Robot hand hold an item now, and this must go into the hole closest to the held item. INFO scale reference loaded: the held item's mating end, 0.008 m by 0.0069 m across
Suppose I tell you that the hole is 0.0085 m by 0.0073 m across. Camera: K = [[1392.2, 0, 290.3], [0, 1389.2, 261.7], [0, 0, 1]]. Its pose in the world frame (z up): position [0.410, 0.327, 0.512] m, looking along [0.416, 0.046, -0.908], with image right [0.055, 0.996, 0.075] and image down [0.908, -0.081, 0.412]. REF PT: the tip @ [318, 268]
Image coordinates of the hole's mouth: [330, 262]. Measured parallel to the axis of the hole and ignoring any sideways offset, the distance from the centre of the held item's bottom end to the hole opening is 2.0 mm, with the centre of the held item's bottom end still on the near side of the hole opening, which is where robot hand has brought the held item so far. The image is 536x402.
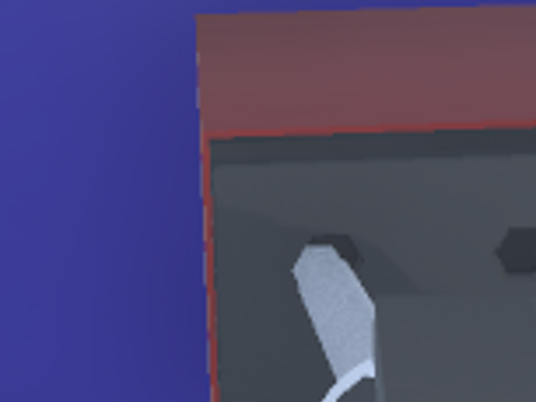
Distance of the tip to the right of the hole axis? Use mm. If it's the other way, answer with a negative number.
-2

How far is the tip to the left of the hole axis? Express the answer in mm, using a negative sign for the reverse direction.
2

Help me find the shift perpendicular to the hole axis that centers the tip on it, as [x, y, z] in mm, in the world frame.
[0.0, 1.9, 0.0]

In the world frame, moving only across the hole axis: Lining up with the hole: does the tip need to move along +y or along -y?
+y

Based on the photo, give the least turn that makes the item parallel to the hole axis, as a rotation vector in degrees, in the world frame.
[1, 13, 0]

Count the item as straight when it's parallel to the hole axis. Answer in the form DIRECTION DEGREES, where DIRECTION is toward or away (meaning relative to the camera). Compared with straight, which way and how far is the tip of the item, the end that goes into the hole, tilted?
away 12

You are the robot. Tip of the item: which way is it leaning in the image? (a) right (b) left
b

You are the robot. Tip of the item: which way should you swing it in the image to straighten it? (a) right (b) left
a

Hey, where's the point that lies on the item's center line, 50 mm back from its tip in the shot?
[365, 357]

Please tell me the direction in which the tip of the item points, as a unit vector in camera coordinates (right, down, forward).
[-0.09, -0.20, 0.98]

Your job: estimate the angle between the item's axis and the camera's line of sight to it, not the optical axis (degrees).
13°

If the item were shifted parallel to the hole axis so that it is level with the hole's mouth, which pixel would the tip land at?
[317, 263]

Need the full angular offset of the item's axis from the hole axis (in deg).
13°
